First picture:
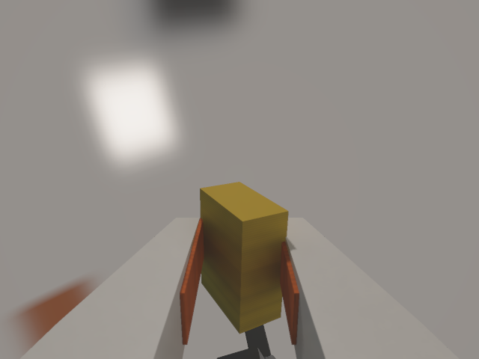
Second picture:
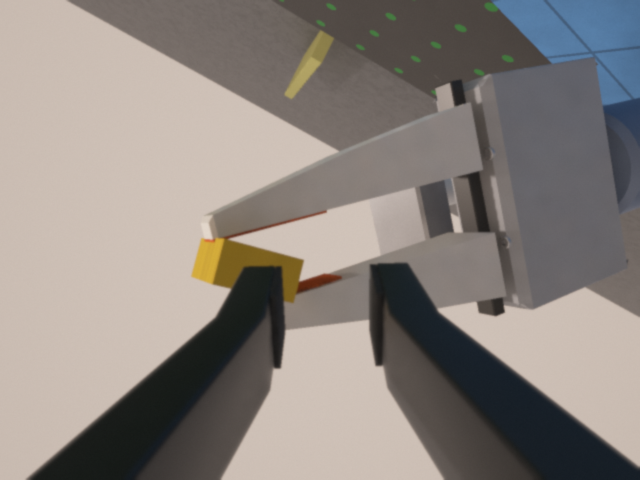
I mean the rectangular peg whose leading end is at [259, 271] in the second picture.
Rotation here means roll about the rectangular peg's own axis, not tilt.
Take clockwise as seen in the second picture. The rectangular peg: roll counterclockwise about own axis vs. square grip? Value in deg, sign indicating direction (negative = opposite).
-29
